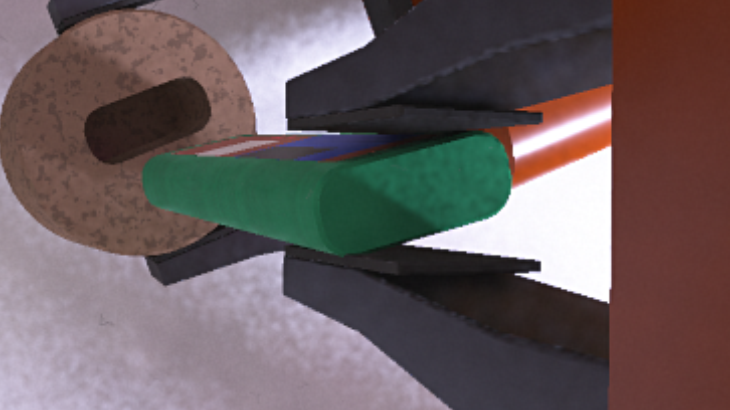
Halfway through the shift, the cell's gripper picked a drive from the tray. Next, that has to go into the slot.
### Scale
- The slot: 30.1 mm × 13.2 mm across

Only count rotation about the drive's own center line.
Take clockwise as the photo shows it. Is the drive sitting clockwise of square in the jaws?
no
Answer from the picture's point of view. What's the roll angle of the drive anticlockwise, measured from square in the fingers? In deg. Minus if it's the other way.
+15
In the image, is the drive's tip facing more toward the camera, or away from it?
away
